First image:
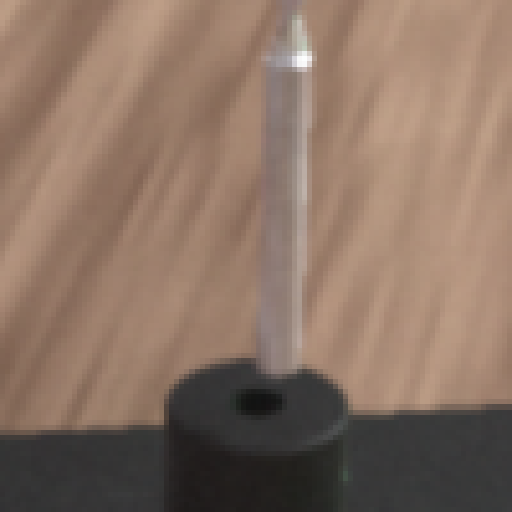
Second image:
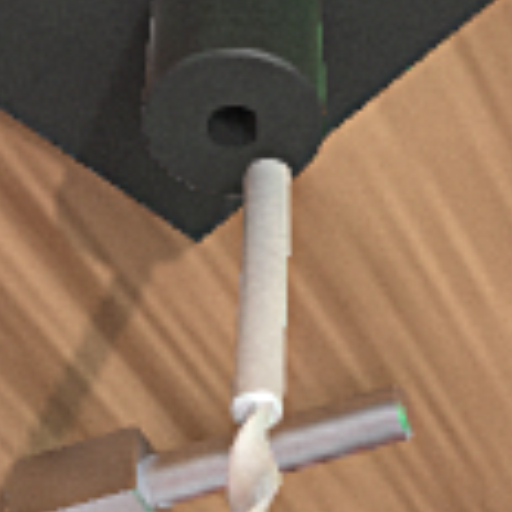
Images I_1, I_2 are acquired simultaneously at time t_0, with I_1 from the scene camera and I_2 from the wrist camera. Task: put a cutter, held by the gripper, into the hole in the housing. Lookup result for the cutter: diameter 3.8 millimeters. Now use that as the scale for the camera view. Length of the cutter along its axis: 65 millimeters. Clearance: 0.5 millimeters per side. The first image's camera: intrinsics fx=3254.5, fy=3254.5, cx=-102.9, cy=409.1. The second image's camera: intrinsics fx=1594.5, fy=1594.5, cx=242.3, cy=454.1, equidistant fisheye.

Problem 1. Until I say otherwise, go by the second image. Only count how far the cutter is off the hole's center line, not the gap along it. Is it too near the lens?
No
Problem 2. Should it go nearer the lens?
Yes
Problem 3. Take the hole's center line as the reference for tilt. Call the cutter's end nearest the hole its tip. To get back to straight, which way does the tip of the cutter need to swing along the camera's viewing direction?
Toward the camera
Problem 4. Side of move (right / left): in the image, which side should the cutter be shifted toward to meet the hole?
Left
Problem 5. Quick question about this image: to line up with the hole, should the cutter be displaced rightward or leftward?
It should be displaced leftward.
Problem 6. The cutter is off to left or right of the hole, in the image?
Right
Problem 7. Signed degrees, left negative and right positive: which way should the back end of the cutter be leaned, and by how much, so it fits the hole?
+2°
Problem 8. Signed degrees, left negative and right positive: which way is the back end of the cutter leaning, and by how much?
-2°
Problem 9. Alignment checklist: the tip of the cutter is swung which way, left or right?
right
